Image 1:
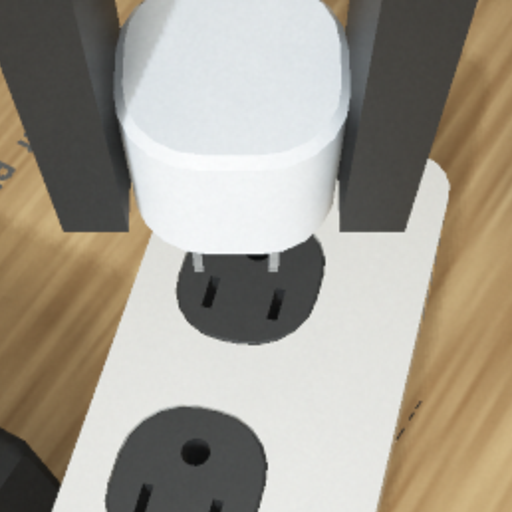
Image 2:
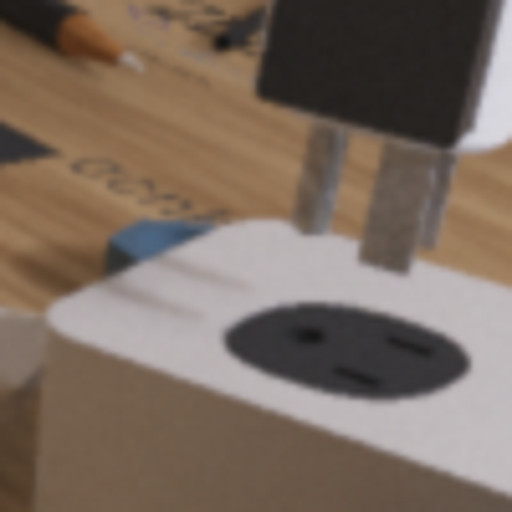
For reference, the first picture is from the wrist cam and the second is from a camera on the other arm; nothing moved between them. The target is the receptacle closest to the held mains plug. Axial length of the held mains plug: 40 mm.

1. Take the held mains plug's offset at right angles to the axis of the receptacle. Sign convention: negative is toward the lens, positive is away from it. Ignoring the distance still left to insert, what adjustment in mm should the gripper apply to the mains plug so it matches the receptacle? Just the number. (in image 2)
1.2
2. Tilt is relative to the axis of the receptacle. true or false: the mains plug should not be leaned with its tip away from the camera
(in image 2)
false
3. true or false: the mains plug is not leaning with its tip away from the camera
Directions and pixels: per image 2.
true
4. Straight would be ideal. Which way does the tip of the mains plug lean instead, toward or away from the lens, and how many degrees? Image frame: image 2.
Toward the lens, 4°
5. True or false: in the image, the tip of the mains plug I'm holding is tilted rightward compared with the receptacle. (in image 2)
False
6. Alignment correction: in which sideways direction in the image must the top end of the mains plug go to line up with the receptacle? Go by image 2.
Left
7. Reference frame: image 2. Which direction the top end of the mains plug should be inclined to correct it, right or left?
It should be inclined to the left.
